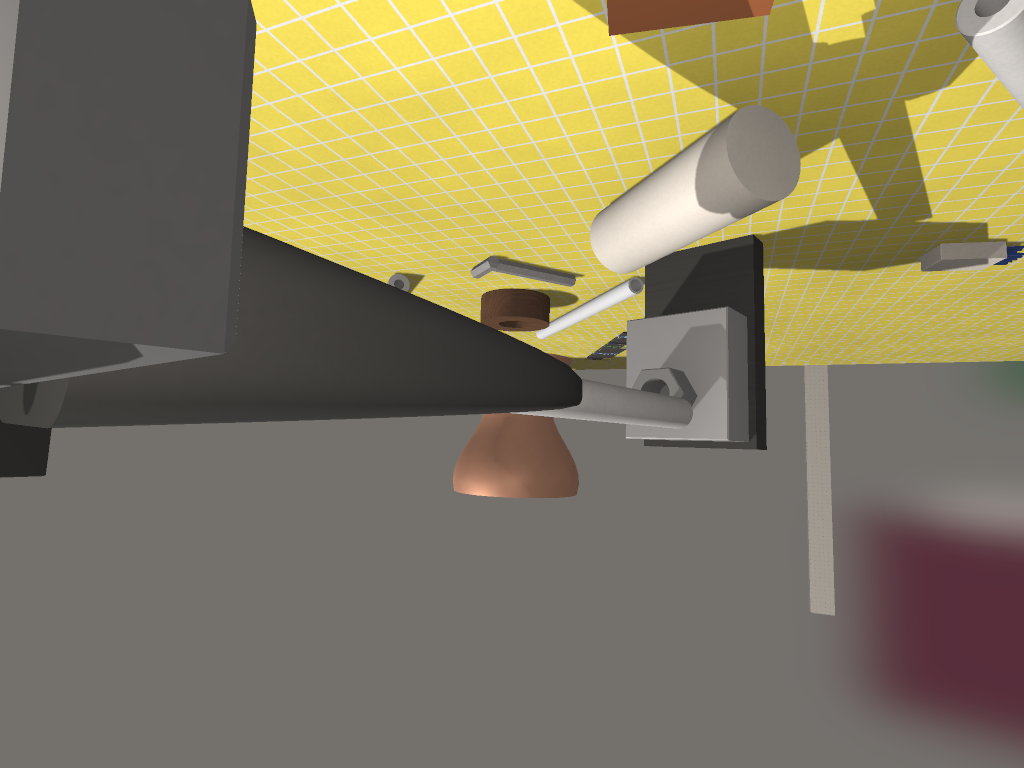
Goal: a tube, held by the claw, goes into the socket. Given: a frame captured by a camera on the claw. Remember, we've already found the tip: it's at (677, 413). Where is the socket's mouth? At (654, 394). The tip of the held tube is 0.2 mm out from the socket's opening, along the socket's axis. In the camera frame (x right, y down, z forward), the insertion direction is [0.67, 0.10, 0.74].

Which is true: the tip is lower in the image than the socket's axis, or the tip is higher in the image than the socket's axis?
Lower
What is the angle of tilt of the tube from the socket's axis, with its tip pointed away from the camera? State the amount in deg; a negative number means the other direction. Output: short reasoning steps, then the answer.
If it were straight, the tube would be seen about 25° from end-on
It's seen about 25° from end-on
Its rear end leans 25 - 25 = 0°
=> 0
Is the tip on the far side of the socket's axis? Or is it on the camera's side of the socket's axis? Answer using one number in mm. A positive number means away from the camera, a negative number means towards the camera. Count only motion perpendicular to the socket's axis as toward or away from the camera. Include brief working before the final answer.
Tip at (677, 413), socket at (654, 394)
Gap along the axis ≈ 0.2 mm
Pushed straight in, it lands at (678, 413)
Its miss has a component of 26.5 px towards the camera
Scale that way ≈ 2.82 px/mm
Offset = 26.5 / 2.82 = 9.4 mm
=> -9.4
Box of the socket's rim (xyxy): [640, 378, 669, 410]
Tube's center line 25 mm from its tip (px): (640, 407)
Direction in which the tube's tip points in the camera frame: [0.66, 0.10, 0.74]
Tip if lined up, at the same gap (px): (654, 394)
